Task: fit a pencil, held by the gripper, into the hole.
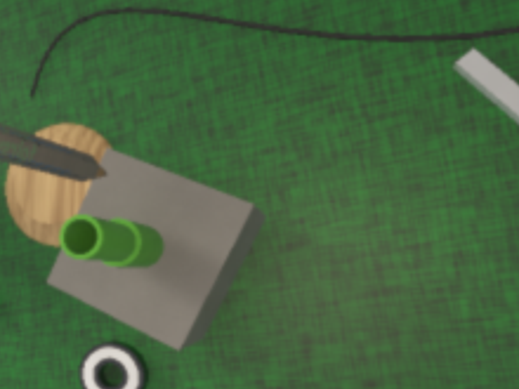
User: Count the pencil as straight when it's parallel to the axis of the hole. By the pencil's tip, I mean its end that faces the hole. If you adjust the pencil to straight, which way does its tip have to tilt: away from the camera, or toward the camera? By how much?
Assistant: Away from the camera, 4 degrees

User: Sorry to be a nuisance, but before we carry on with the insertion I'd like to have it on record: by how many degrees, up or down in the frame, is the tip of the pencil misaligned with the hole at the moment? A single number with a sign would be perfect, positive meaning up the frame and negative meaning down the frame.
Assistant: +2°

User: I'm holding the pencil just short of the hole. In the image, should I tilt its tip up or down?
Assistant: Down

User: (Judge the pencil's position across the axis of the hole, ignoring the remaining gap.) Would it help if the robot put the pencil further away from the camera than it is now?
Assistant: Yes

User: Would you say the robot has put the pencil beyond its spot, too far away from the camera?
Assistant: No

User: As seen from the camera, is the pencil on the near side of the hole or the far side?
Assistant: near

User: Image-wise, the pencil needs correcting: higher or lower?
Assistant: Lower

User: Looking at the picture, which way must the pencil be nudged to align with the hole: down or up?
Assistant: Down
